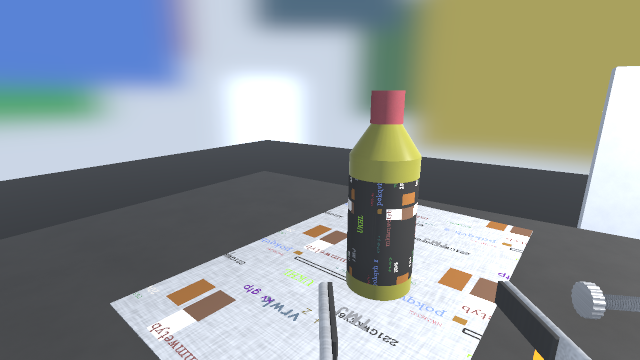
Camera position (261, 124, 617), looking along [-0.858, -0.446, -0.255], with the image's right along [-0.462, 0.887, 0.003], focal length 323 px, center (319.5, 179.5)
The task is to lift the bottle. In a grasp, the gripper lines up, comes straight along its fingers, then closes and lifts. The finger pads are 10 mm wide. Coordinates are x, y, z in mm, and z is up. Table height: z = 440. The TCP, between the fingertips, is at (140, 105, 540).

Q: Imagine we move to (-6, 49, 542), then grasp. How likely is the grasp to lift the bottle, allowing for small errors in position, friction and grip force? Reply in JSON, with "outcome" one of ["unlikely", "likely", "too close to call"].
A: {"outcome": "too close to call"}

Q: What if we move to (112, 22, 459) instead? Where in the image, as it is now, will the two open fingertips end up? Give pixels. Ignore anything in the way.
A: (235, 342) and (336, 341)

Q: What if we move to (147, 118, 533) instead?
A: (356, 327) and (533, 325)

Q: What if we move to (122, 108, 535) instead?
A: (355, 282) and (501, 281)

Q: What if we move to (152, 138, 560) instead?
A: (412, 284) and (623, 283)

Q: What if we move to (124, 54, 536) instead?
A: (256, 256) and (384, 255)

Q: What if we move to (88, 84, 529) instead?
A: (338, 252) and (452, 252)
